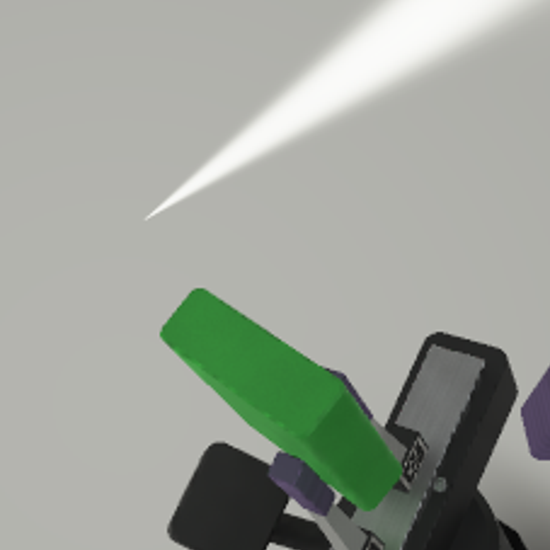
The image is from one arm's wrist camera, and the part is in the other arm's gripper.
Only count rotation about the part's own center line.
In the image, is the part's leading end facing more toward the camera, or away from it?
Toward
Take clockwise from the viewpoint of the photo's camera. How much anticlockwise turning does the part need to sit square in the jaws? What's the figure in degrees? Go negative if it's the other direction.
15
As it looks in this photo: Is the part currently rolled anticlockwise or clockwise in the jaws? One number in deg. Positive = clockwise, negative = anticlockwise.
15
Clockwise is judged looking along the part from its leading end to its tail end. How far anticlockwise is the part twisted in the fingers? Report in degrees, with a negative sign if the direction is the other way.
-15
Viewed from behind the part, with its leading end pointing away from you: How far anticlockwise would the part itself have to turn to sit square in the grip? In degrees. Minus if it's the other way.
-15
